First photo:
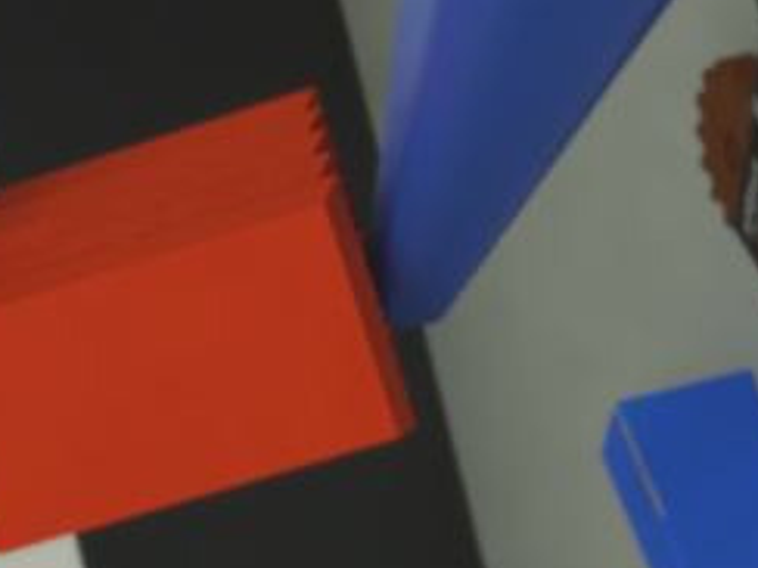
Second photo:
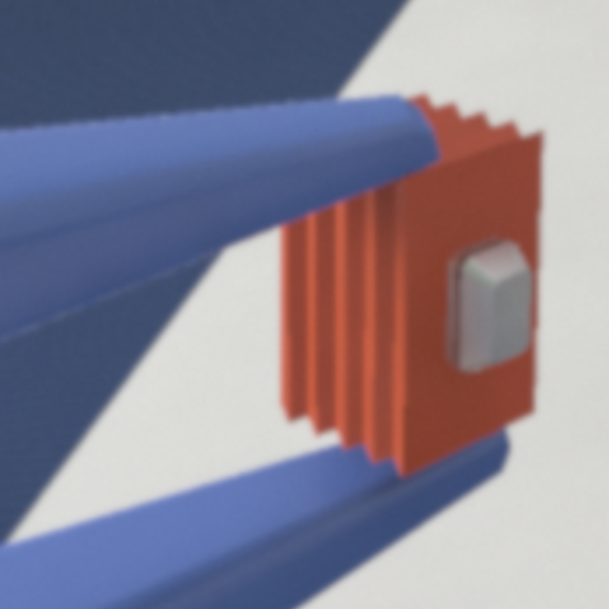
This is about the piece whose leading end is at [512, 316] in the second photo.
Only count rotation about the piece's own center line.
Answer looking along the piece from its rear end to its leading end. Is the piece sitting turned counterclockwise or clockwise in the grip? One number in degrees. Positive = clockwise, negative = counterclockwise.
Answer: -18

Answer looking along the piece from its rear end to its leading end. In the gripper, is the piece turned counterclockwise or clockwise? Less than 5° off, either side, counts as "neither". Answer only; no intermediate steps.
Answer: Counterclockwise

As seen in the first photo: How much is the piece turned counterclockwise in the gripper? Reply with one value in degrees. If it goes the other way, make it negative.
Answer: 18

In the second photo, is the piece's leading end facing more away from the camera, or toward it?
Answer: Toward
